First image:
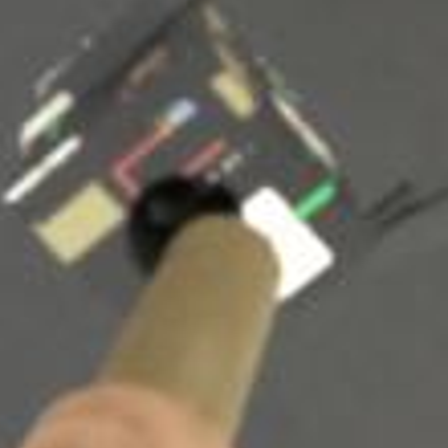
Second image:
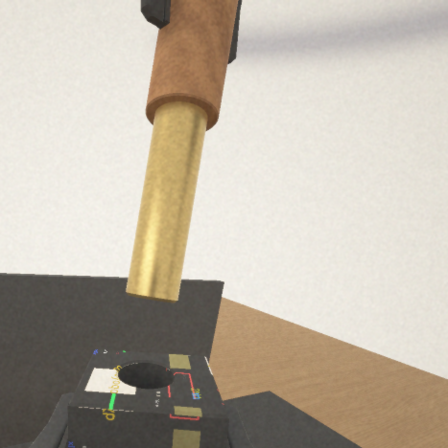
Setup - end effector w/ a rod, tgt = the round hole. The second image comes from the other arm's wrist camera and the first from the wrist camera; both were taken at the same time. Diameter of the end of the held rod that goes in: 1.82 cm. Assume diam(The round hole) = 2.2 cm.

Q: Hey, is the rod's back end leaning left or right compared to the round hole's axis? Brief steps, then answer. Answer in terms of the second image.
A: Tip at (151, 299)
50 mm back along its center line: (174, 156)
If it were straight, that would be at (158, 144)
The difference has a component of 17.9 px right
At about 3.05 px/mm, that's 17.9 / 3.05 = 5.9 mm
Its back end leans asin(5.9 / 50) = 7° that way, so its tip points left
=> right
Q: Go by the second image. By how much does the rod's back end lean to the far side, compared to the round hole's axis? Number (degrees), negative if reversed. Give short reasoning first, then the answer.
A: If it were straight, the rod would be seen about 76° from end-on
It's seen about 88° from end-on
Its back end leans 88 - 76 = 12° to the far side, so its tip points to the near side
=> 12
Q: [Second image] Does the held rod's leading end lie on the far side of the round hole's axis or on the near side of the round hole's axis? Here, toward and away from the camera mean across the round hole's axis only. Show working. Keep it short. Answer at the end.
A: The second image: tip at (151, 299), round hole at (146, 373)
The first image: tip at (226, 267), round hole at (186, 232)
Let g be the gap along the axis, d the offset away from the second image's camera, and s the offset to the right in the second image
s ≈ 0.6 mm
In the second image it looks 24.9 mm out along the axis: 0.89 g + 0.46 d = 24.9
In the first image it looks 5.3 mm across the axis (right is positive): -0.83 d - 0.56 s = 5.3
Solving: g = 31.5 mm, d = -6.8 mm
=> near side
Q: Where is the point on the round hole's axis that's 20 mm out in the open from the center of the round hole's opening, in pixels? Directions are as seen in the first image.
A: (191, 271)
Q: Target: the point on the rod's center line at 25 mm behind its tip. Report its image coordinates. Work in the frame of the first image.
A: (196, 336)
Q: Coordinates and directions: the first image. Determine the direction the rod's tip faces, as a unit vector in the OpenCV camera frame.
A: [0.34, -0.34, 0.87]
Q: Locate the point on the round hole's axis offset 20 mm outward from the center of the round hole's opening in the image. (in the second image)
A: (148, 324)
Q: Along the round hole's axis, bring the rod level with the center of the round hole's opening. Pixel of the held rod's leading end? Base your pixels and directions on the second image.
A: (147, 381)
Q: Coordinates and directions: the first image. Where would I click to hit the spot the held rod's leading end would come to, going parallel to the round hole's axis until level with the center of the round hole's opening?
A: (213, 205)
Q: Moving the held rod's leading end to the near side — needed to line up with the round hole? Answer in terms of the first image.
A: no
